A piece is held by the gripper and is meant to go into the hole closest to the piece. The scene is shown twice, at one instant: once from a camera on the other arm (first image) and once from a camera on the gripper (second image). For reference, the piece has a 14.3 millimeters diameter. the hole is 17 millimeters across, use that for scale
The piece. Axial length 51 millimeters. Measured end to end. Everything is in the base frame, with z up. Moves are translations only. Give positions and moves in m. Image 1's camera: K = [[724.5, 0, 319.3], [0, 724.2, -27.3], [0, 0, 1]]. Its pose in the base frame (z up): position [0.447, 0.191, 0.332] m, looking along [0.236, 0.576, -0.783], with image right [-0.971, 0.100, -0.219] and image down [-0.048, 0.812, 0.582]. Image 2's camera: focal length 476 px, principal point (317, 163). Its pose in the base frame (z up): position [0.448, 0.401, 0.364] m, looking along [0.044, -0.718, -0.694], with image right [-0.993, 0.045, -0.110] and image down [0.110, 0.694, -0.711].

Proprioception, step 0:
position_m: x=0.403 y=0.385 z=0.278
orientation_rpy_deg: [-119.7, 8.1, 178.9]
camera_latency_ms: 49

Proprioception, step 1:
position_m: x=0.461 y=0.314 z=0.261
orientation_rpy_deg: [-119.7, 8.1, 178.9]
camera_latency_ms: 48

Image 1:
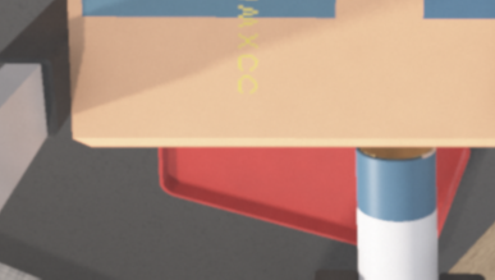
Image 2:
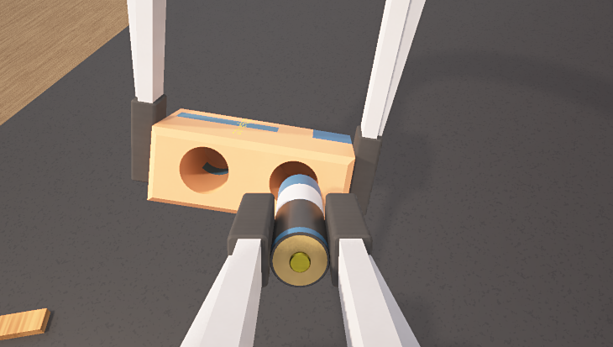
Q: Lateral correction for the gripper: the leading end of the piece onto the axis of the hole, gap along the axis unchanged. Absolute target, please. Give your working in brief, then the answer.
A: Now at x=0.461 y=0.314 z=0.261
Move by x=0.002 y=-0.001 z=0.002
x: 0.461 + 0.002 = 0.463
y: 0.314 - 0.001 = 0.313
z: 0.261 + 0.002 = 0.263
Final answer: x=0.463 y=0.313 z=0.263

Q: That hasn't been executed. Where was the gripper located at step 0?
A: x=0.403 y=0.385 z=0.278

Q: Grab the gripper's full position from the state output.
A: x=0.461 y=0.314 z=0.261
